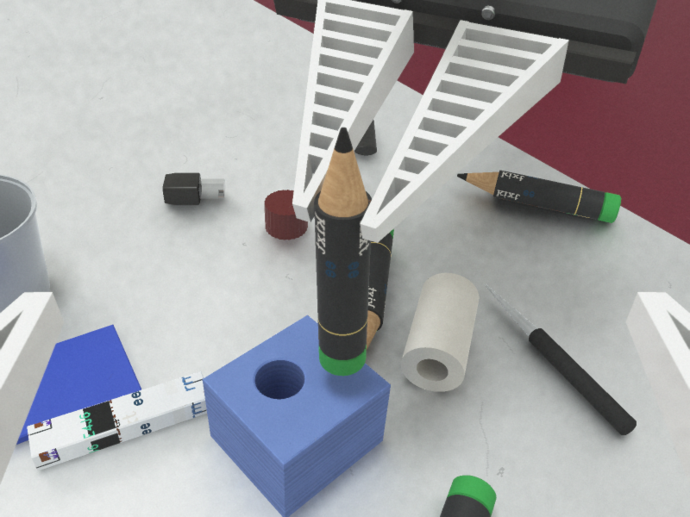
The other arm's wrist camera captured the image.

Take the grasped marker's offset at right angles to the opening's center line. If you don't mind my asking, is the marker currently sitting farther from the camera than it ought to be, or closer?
closer
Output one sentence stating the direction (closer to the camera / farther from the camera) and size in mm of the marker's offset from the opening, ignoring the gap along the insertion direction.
The marker is 1.7 mm closer to the camera.
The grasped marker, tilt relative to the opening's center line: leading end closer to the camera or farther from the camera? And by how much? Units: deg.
1.4 degrees farther
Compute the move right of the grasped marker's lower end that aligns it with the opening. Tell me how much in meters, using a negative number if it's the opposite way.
-0.0238
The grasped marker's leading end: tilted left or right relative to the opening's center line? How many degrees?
2.4 degrees right
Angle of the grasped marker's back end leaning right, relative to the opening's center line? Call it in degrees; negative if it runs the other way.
-2.4
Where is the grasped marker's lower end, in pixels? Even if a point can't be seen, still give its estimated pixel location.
(342, 358)
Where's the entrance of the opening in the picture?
(279, 378)
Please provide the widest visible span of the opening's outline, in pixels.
50
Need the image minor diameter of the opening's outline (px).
39
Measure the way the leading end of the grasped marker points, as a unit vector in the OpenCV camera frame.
[-0.01, 0.74, 0.67]
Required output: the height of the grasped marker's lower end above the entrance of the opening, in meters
0.0138
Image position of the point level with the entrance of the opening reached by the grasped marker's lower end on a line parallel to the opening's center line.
(340, 382)
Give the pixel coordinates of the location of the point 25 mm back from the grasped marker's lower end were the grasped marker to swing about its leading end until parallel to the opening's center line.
(345, 312)
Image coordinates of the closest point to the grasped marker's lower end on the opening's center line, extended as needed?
(279, 354)
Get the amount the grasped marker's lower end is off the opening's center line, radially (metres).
0.0239
